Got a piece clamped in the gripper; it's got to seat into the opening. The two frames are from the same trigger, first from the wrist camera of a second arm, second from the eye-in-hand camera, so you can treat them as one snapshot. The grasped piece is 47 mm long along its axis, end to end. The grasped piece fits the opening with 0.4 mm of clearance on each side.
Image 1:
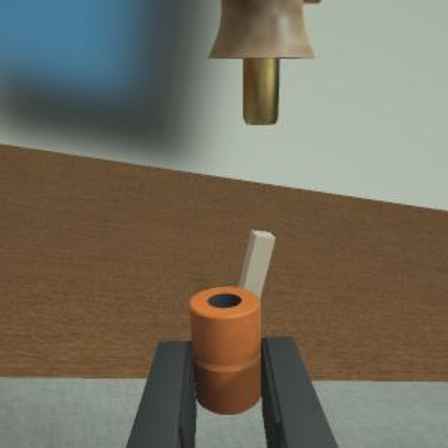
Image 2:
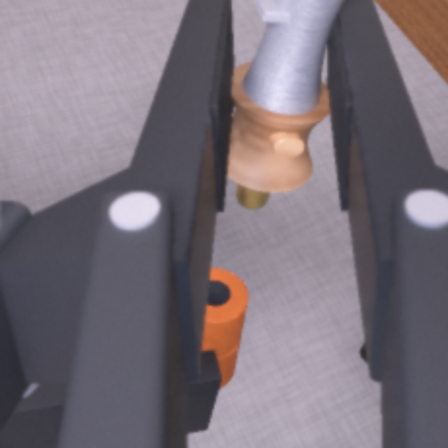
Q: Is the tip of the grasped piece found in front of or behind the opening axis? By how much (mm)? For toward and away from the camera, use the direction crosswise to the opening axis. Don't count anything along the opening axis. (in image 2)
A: In front, 6.5 mm

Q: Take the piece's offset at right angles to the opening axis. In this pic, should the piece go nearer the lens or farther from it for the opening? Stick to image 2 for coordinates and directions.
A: Farther

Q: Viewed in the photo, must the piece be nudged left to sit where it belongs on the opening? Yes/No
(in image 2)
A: Yes

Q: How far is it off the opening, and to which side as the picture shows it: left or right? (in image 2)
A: 3.9 mm to the right

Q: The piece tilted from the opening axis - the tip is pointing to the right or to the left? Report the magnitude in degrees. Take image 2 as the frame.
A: Left, 4°

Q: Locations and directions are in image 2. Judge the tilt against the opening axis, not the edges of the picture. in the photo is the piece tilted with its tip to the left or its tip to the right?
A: left

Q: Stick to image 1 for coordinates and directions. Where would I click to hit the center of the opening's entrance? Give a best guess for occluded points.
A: [224, 300]

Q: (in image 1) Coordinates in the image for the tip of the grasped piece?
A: [260, 123]

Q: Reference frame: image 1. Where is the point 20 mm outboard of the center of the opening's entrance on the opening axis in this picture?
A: [220, 199]

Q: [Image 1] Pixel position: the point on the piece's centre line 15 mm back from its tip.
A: [262, 21]

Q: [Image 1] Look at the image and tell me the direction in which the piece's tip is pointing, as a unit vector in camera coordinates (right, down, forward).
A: [0.01, 0.88, 0.47]

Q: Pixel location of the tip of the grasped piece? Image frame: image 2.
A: [250, 199]

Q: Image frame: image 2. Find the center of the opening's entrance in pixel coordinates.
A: [214, 293]

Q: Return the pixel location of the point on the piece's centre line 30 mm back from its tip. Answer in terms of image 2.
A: [290, 57]

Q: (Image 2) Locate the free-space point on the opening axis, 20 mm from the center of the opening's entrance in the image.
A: [225, 221]

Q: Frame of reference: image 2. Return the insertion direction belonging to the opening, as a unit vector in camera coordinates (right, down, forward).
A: [-0.15, 0.86, 0.50]

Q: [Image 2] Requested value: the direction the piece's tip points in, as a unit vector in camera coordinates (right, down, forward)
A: [-0.22, 0.84, 0.49]

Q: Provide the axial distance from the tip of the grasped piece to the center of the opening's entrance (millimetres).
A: 32.2 mm

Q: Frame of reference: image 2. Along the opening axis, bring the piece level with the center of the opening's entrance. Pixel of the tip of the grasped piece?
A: [229, 321]

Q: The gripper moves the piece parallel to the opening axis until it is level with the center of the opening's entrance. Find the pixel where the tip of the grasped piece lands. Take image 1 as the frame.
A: [261, 296]

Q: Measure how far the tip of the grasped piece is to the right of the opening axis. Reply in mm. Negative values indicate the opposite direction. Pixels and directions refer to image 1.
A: 7.4

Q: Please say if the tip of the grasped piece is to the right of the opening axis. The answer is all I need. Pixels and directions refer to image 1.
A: Yes
